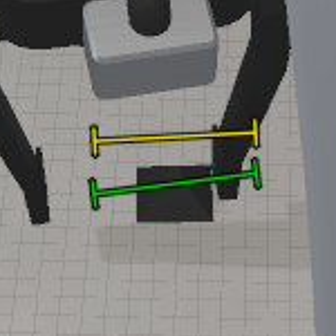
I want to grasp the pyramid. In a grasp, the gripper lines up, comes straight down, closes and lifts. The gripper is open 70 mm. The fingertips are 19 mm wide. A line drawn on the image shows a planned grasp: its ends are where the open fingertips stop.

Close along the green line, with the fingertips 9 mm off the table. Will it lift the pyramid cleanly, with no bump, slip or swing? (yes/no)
no
